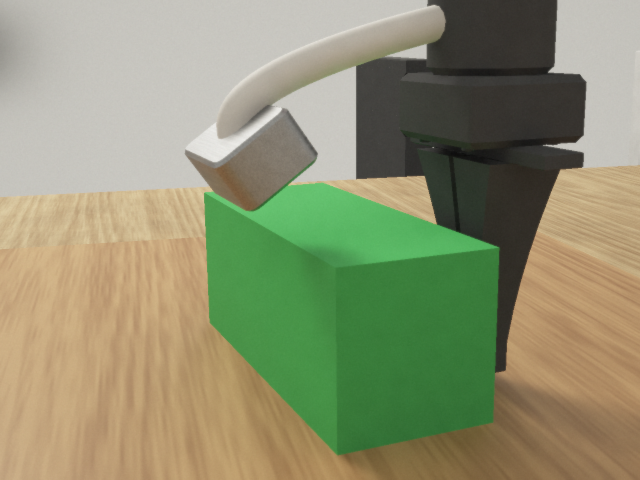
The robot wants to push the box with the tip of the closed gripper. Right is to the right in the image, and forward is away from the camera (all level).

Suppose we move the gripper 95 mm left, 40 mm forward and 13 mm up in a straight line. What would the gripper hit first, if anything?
The box
